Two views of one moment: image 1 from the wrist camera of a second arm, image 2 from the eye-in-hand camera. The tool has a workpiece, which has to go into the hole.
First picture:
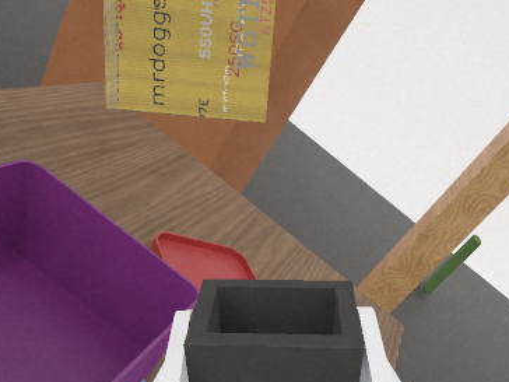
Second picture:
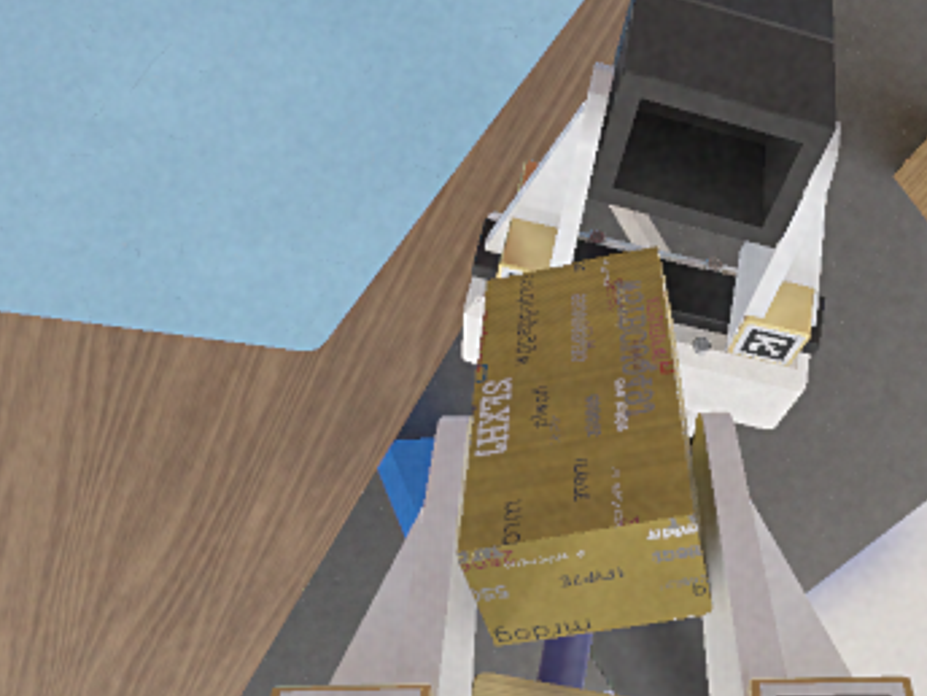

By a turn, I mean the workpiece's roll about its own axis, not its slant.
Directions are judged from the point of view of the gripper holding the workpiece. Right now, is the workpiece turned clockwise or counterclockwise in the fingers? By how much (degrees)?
counterclockwise, 12 deg
